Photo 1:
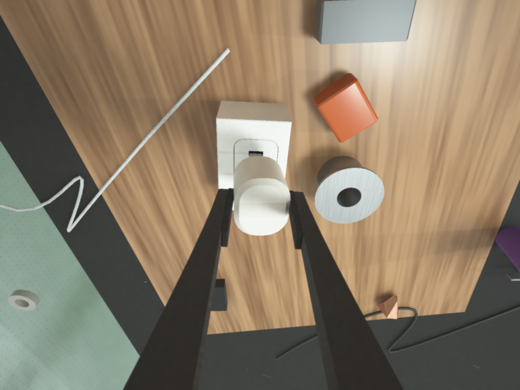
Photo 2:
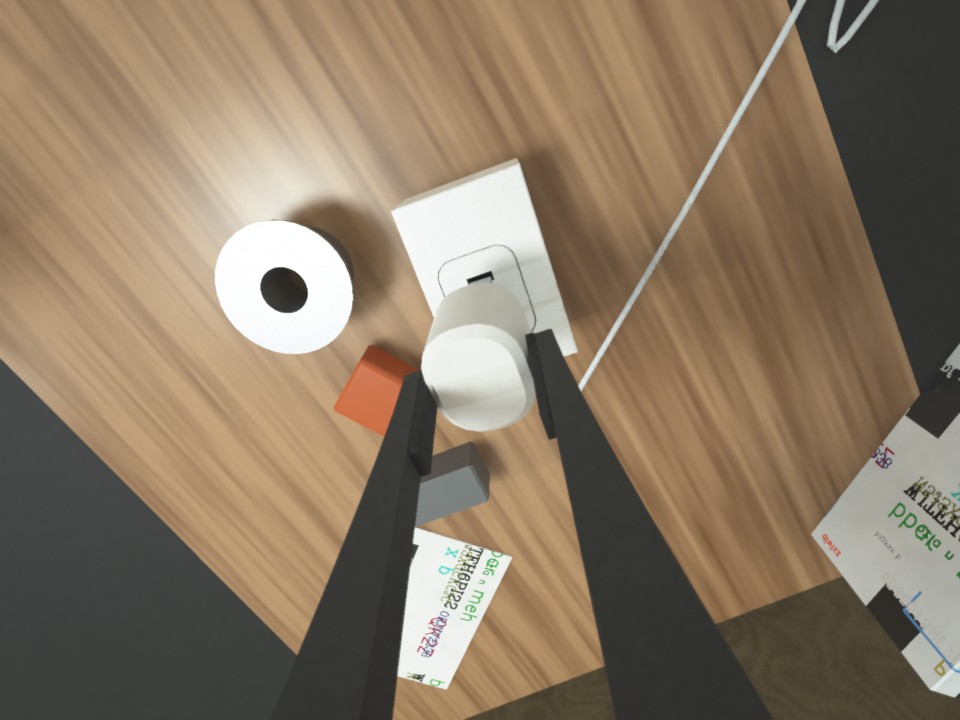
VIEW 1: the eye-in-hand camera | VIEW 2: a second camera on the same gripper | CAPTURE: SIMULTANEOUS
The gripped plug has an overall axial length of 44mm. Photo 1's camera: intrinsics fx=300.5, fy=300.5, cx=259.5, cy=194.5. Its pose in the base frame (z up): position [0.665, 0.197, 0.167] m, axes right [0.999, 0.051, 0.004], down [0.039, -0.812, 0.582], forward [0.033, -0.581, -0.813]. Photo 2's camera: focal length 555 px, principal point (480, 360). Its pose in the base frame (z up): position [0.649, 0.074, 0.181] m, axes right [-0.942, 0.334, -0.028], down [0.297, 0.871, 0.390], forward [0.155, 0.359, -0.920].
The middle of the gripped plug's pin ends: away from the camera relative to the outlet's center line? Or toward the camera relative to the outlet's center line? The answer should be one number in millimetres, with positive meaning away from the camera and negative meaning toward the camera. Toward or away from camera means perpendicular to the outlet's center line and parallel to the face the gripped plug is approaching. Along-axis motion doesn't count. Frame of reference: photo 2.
0
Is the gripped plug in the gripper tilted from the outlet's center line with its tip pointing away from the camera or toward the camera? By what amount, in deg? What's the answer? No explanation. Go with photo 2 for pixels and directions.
Toward, 7°
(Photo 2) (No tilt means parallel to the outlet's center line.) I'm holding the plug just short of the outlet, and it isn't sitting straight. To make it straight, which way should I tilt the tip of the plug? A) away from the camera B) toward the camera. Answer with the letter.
A
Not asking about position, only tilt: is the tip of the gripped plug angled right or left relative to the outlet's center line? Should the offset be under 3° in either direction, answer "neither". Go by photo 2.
neither
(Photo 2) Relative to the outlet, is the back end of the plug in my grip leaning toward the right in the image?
No
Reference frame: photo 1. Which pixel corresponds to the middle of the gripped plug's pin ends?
(254, 166)
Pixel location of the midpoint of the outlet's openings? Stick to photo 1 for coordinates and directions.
(255, 164)
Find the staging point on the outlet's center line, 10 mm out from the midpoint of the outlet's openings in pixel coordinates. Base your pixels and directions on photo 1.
(255, 173)
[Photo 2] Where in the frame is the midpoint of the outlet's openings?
(487, 299)
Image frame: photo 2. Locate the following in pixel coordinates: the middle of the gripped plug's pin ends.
(488, 301)
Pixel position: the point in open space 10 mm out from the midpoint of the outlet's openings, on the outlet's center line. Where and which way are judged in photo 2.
(487, 310)
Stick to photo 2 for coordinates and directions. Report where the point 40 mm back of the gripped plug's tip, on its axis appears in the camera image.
(479, 375)
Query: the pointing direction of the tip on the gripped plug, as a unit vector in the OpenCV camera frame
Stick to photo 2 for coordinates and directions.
[0.06, -0.50, 0.86]
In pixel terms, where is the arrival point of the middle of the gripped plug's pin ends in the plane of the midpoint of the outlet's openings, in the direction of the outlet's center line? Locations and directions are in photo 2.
(488, 299)
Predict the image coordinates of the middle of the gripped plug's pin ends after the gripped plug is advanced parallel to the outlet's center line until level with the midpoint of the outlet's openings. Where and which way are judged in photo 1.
(254, 164)
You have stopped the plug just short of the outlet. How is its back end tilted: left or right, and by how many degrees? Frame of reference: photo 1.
Right, 4°
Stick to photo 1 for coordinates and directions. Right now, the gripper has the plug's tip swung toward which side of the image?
Left
